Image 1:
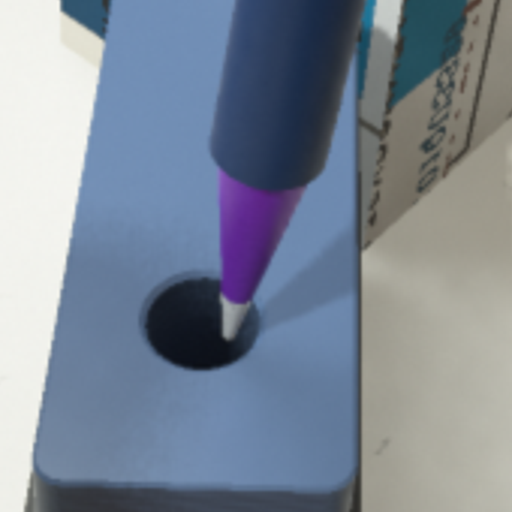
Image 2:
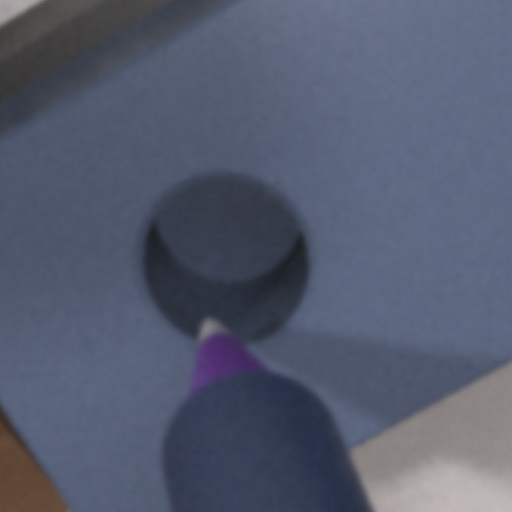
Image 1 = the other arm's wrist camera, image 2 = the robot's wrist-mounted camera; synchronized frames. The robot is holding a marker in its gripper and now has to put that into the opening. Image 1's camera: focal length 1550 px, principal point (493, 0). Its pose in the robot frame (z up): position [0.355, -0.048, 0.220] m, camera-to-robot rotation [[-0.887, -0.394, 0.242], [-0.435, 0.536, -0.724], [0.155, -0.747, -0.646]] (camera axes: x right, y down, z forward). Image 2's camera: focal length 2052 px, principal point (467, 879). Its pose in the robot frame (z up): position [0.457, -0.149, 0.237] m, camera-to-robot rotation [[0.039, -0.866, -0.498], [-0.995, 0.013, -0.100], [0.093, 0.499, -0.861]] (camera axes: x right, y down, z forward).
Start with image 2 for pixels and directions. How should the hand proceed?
Swing the marker's tail end 6 deg left and 3 deg up in the image, pivoting on its leading end. Move the marker 1.5 mm right and 4.4 mm up in the image. Then guide it straight in.
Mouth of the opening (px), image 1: (203, 319)
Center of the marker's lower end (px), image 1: (228, 335)
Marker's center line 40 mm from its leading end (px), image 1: (283, 78)
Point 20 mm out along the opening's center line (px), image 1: (209, 209)
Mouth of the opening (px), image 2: (226, 267)
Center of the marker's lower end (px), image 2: (210, 326)
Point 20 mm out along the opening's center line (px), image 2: (224, 333)
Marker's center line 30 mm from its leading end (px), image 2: (253, 458)
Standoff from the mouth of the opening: 1.6 mm
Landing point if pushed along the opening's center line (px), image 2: (211, 321)
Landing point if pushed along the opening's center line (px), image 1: (228, 343)

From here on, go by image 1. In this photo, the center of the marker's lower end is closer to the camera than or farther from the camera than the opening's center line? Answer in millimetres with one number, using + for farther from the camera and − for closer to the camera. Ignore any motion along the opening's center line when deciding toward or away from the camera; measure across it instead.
-3.4

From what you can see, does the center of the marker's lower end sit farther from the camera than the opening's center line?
No

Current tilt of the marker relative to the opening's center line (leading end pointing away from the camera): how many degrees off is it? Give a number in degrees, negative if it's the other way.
-4

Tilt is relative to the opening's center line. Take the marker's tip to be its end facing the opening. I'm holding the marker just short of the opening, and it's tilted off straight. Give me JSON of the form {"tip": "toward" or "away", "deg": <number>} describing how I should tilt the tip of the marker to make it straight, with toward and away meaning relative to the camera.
{"tip": "away", "deg": 4}
